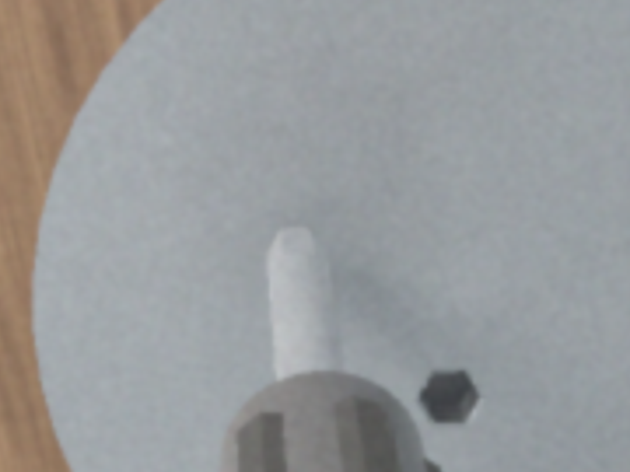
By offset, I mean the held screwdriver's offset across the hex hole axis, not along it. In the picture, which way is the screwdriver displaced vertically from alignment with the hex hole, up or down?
Up
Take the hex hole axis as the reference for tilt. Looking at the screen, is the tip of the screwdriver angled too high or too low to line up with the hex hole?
Too high
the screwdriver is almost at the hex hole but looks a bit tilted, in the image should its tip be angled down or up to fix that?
its tip should be angled down.
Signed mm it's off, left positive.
18.9 mm
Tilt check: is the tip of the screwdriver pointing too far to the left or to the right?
left
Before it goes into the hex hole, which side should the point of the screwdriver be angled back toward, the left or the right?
It should be angled back toward the right.
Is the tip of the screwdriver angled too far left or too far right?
Too far left
